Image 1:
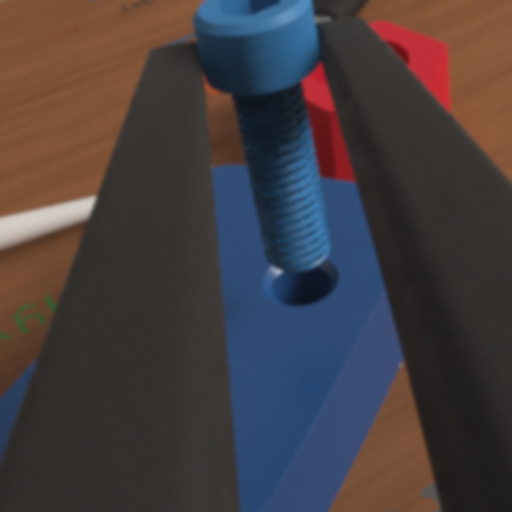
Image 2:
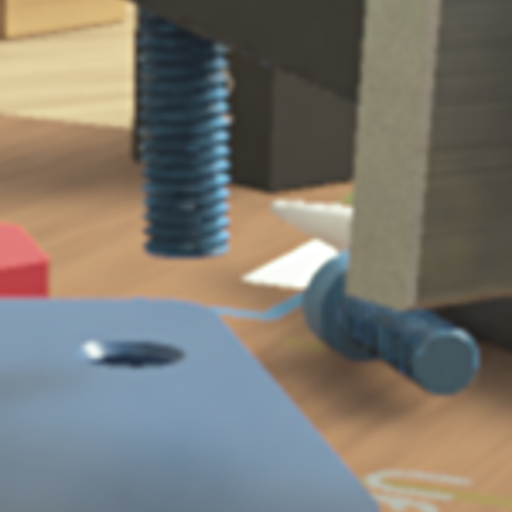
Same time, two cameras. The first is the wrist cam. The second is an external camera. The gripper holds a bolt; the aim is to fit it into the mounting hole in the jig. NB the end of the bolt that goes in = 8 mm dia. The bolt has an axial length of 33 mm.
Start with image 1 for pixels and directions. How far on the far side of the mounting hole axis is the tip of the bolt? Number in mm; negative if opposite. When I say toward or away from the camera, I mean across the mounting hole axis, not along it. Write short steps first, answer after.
Image 1: tip at (298, 252), mounting hole at (300, 279)
Image 2: tip at (186, 251), mounting hole at (130, 353)
Let g be the gap along the axis, d the offset away from image 1's camera, and s the offset to the right in image 1
s ≈ 0.1 mm
In image 1 it looks 3.3 mm out along the axis: 0.74 g + 0.67 d = 3.3
In image 2 it looks 9.3 mm out along the axis: 0.97 g + 0.19 d + 0.15 s = 9.3
Solving: g = 11.0 mm, d = -7.2 mm
=> -7.2

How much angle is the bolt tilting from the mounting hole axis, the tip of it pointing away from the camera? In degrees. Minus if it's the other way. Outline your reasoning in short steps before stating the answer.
Tip at (298, 252)
30 mm back along its center line: (254, 26)
If it were straight, that would be at (264, 27)
The difference has a component of 3.8 px further from the camera
At about 4.17 px/mm, that's 3.8 / 4.17 = 0.9 mm
Its upper end leans asin(0.9 / 30) = 2° that way, so its tip points nearer to the camera
=> -2

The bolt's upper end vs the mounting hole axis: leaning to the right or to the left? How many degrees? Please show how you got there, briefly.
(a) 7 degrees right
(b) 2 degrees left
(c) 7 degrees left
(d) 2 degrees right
Tip at (298, 252)
30 mm back along its center line: (254, 26)
If it were straight, that would be at (264, 27)
The difference has a component of 9.7 px to the left
At about 9.74 px/mm, that's 9.7 / 9.74 = 1.0 mm
Its upper end leans asin(1.0 / 30) = 2° that way, so its tip points to the right
=> b
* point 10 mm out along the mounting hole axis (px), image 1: (292, 222)
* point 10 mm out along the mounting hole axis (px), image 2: (132, 247)
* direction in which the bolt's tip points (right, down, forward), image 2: [-0.01, 0.95, 0.31]
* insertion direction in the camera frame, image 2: [-0.05, 0.95, 0.31]
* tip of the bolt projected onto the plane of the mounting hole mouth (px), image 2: (183, 370)
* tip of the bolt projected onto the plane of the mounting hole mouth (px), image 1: (307, 317)
